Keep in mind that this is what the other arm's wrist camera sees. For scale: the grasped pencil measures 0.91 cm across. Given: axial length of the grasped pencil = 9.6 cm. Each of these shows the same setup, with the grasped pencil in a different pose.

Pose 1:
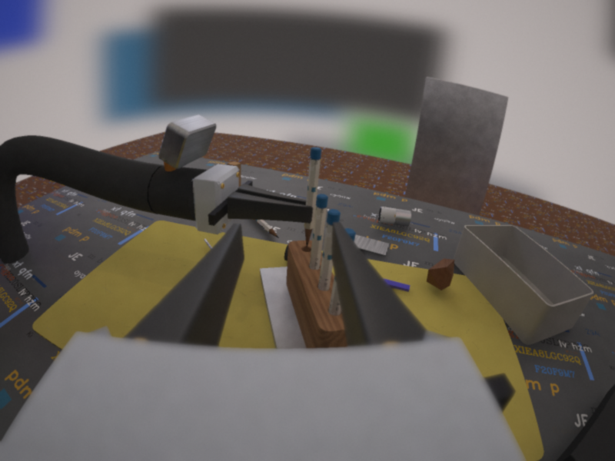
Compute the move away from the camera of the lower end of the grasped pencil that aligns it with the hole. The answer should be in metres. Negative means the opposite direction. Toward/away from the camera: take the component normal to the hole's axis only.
0.0000
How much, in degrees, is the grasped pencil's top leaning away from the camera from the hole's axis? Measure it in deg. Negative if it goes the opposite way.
0.0
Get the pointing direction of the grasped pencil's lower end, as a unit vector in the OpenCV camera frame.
[-0.08, 0.88, 0.47]

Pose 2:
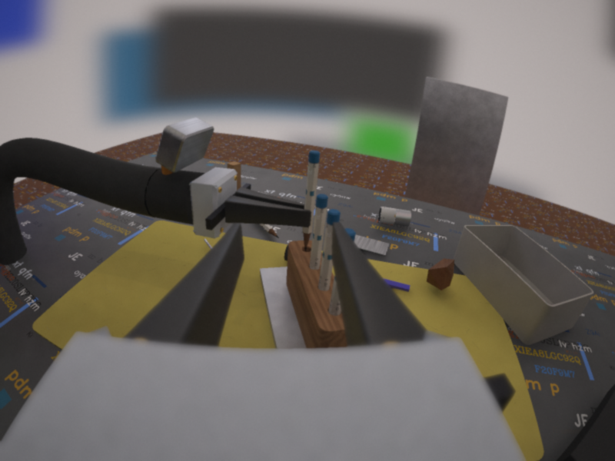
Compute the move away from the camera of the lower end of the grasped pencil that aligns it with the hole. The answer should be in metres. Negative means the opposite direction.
0.0044
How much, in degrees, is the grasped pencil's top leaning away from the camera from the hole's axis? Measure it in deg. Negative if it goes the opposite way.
0.1
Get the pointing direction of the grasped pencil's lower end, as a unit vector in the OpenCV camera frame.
[-0.08, 0.88, 0.47]

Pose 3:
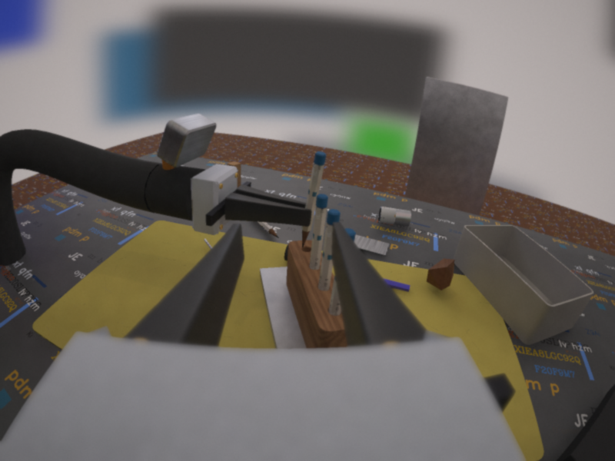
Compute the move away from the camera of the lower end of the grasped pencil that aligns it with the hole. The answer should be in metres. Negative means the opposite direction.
0.0003
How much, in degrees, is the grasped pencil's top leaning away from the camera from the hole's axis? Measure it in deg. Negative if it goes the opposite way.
-5.8
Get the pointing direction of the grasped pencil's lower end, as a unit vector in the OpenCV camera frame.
[-0.16, 0.82, 0.55]
